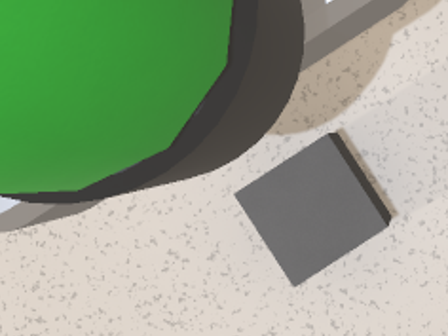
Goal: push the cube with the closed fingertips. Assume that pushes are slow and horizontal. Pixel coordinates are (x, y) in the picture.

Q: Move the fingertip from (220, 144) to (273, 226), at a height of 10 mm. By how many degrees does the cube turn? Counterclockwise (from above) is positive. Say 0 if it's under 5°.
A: 39

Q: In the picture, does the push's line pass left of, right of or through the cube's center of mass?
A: Left of it

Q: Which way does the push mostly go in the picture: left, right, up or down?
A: down
